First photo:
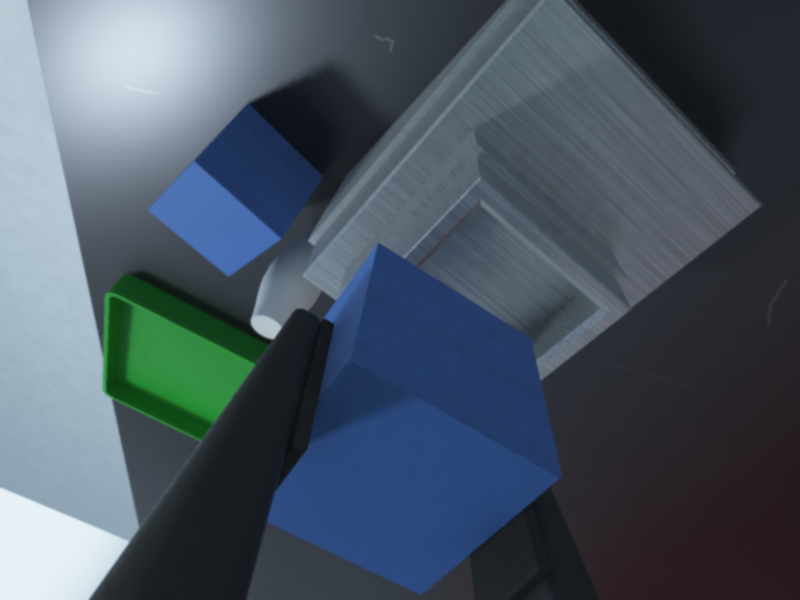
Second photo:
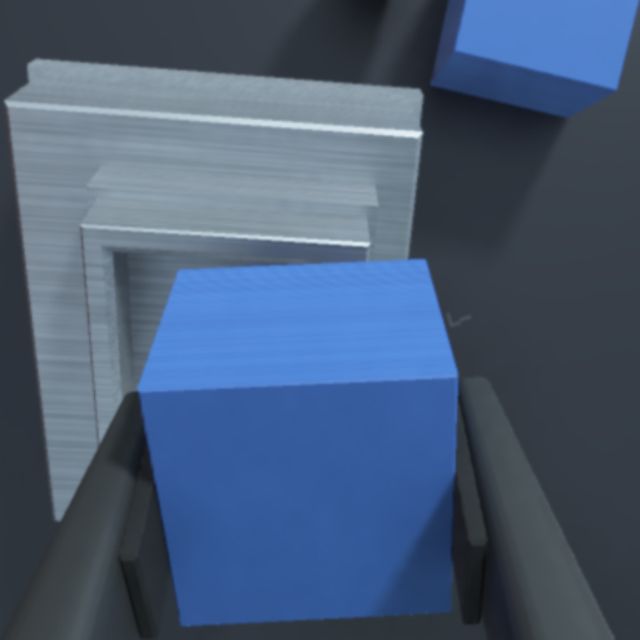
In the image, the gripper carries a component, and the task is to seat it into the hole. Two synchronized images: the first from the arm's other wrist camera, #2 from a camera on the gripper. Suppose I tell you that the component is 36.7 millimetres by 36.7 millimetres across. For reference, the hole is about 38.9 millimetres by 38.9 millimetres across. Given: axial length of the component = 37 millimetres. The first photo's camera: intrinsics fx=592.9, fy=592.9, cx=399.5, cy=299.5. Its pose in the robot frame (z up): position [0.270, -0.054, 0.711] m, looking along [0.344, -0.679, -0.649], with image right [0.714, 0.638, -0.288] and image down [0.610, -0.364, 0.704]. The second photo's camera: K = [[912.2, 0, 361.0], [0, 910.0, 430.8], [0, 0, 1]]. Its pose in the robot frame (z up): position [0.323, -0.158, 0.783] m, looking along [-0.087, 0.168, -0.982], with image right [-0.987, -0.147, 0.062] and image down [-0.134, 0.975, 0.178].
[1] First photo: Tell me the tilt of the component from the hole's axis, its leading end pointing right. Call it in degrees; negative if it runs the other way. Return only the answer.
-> 0.3
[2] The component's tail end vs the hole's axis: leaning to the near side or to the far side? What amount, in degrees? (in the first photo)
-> near side, 0.3°
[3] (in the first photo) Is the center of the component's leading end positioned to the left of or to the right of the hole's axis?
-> left
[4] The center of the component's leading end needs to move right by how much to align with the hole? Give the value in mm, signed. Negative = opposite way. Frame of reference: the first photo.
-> 17.4
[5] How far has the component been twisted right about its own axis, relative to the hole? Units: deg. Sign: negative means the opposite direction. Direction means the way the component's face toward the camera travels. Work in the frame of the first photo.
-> -6.4
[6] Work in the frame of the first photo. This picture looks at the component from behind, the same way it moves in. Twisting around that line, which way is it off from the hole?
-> Counterclockwise.
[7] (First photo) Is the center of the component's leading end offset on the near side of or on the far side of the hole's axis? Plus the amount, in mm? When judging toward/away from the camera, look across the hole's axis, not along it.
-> near side, 3.4 mm
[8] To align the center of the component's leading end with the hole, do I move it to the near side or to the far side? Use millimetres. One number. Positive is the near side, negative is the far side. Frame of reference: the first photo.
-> -3.4
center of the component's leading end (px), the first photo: (405, 353)
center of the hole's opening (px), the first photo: (483, 316)
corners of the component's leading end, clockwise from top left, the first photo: (378, 241), (530, 337), (427, 445), (287, 368)
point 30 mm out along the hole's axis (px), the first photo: (492, 398)
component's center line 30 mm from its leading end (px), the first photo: (394, 459)
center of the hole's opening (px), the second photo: (225, 362)
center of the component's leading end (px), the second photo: (309, 372)
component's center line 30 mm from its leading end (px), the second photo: (308, 478)
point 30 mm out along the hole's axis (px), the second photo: (207, 451)
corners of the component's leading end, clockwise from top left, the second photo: (179, 269), (425, 258), (423, 462), (208, 472)
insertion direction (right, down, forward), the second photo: [-0.03, -0.52, 0.85]
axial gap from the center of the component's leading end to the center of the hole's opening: 19.7 mm
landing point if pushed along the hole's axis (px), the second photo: (311, 320)
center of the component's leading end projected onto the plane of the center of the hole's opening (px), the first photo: (409, 305)
